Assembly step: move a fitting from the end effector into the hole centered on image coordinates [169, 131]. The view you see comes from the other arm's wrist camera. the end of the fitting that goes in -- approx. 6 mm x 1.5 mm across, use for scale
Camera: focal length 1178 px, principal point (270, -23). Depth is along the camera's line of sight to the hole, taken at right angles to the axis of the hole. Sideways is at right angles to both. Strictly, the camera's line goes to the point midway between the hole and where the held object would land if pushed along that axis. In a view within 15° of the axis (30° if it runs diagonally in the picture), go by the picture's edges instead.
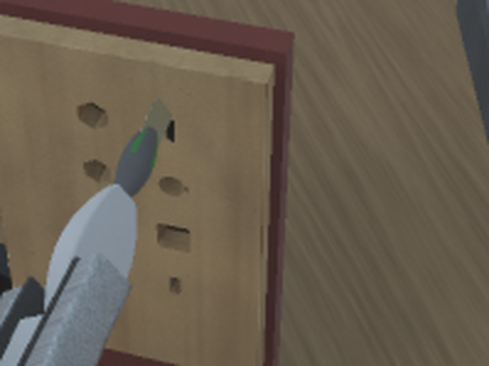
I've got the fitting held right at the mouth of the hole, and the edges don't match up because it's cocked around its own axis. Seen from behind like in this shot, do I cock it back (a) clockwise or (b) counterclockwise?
a
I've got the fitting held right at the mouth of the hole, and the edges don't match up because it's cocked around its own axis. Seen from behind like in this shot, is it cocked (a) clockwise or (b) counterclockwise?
b
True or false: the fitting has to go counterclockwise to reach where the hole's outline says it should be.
False.
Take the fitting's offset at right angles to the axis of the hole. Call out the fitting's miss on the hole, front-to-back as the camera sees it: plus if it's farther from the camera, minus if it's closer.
-11.0 mm
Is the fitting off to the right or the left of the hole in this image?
The left
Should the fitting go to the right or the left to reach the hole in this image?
The right
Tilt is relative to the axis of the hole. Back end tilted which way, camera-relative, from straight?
Away from the camera.
